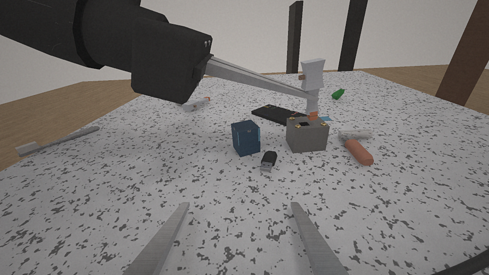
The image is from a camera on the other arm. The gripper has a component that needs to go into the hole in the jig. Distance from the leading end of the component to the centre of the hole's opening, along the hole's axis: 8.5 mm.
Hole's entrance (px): (304, 123)
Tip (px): (312, 119)
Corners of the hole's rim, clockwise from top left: (298, 122), (306, 121), (310, 125), (301, 126)
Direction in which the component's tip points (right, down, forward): [0.17, 0.85, 0.49]
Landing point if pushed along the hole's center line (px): (311, 125)
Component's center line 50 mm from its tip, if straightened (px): (317, 77)

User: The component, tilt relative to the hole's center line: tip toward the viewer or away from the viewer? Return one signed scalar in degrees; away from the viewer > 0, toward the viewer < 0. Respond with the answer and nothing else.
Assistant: 3

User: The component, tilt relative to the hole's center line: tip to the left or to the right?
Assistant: Right

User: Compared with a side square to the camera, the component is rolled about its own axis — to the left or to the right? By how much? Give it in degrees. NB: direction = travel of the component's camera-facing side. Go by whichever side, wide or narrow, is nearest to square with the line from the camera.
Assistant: Hard to tell from this view: somewhere between 5 degrees left and 50 degrees right. I'd look again from closer, or from another side.

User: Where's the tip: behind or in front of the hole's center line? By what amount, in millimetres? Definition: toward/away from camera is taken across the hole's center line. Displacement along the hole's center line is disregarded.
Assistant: Hard to tell from this view: probably between 13 mm in front and 0 mm. A closer look or another angle would help.

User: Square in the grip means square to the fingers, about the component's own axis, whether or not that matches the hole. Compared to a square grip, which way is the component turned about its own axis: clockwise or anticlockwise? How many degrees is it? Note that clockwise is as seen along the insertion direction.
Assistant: Hard to tell from this view: somewhere between 7 degrees clockwise and 47 degrees anticlockwise. A closer look or another angle would help.

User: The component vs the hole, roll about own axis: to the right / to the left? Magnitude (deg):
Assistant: Unclear from this view: probably between 30 degrees left and 25 degrees right. A closer look or another angle would help.
